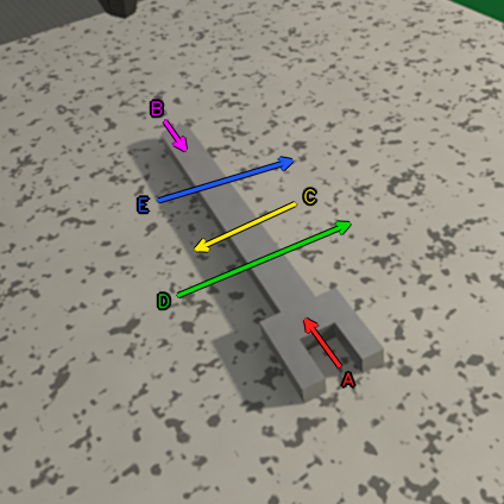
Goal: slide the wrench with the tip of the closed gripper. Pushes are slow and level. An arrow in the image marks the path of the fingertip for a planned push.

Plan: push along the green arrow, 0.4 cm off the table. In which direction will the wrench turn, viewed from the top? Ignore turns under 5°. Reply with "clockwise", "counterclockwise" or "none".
counterclockwise

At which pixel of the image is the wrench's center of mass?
(249, 240)

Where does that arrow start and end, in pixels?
From (178, 295) to (348, 224)
